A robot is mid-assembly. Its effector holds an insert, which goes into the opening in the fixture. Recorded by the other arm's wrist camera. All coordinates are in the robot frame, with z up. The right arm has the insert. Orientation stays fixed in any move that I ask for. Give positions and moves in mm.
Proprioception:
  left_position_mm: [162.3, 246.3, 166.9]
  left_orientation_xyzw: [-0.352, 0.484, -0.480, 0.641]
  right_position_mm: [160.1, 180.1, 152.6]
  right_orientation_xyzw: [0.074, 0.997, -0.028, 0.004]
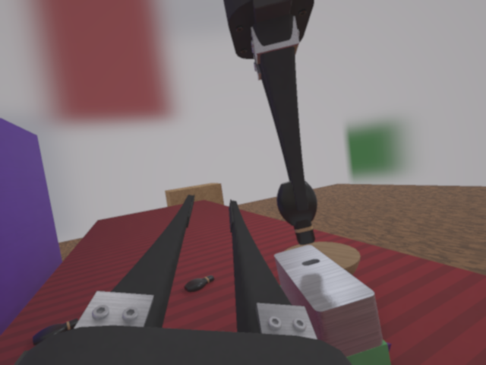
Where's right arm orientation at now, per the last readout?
[0.074, 0.997, -0.028, 0.004]
